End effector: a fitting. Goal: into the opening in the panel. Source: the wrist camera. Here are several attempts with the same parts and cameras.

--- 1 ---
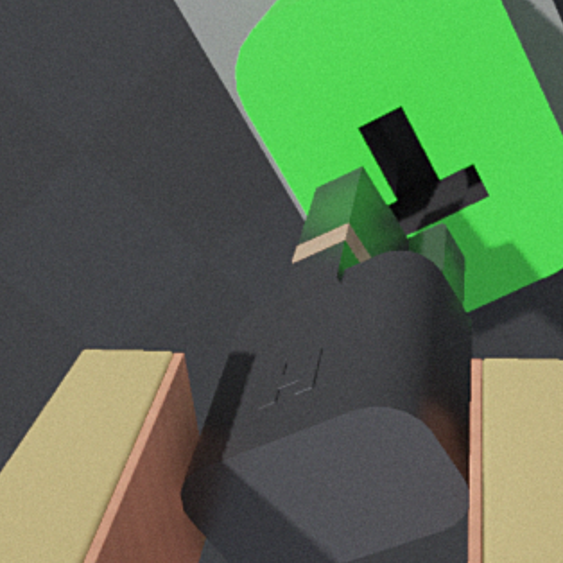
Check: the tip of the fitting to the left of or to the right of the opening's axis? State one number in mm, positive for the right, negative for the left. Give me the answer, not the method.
-4.8
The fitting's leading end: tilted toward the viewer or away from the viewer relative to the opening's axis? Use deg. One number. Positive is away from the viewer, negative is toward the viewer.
-10
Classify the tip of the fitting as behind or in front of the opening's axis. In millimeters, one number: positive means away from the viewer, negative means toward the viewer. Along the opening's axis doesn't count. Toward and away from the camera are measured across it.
2.8

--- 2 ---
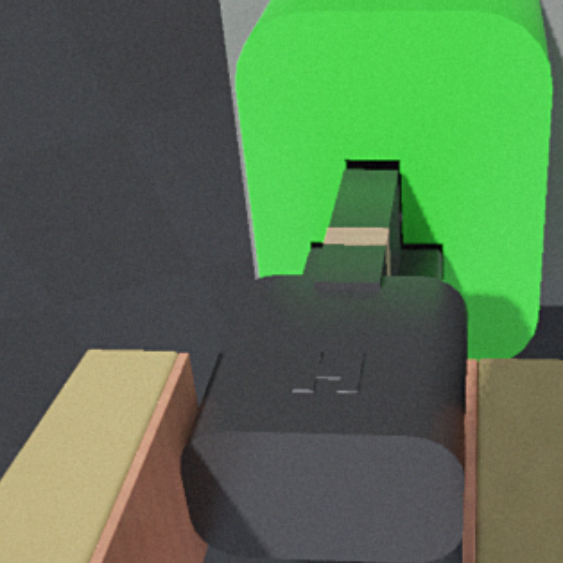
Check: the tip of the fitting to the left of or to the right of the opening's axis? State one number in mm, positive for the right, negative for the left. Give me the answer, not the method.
0.0
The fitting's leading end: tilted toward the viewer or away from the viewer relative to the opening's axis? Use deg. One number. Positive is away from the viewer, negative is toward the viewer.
0
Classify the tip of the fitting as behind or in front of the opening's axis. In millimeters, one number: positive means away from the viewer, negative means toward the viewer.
0.0

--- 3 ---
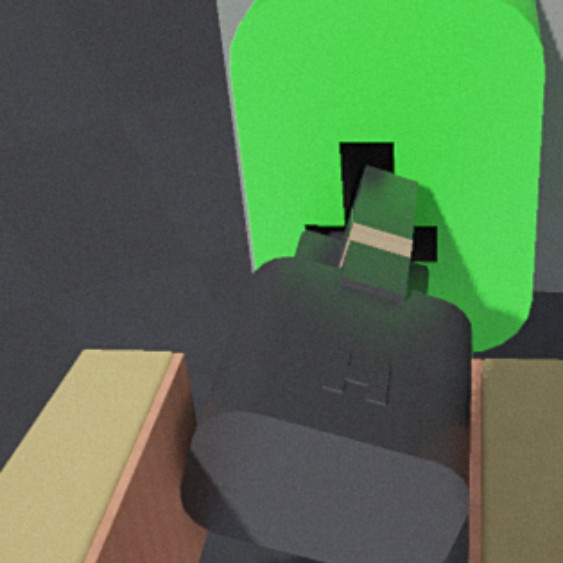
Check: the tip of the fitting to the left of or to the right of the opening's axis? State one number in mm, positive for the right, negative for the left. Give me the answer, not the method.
1.2
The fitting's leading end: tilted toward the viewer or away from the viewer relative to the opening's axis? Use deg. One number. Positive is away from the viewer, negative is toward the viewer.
0
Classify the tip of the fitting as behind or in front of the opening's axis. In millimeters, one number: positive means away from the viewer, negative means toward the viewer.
1.5
